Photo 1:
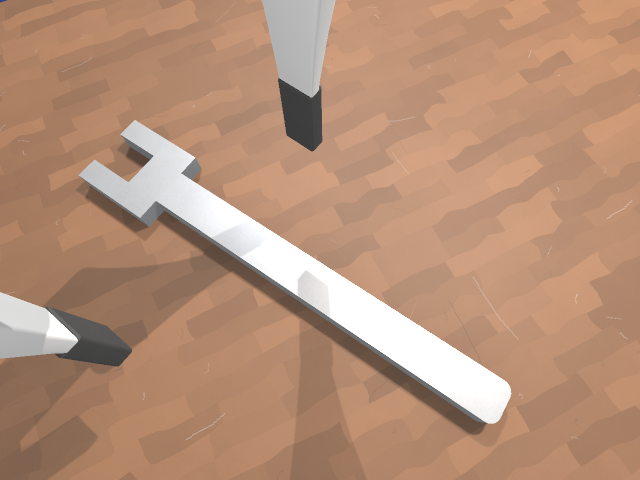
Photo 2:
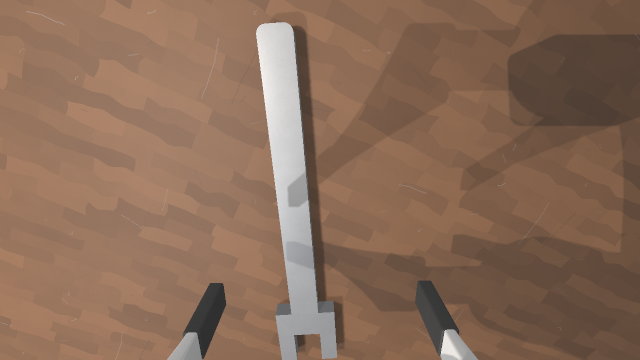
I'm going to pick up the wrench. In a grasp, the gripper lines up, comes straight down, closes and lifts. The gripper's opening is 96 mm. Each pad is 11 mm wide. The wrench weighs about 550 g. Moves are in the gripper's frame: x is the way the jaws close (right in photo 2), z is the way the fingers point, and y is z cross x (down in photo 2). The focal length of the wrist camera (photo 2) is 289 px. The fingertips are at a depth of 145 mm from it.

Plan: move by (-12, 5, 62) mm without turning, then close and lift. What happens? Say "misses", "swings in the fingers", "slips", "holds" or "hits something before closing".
holds

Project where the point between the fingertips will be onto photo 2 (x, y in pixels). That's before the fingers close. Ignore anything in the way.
(302, 238)

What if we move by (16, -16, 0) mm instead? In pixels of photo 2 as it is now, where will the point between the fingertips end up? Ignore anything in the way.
(352, 265)

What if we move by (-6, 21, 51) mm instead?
(311, 267)

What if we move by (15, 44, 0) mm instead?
(348, 357)
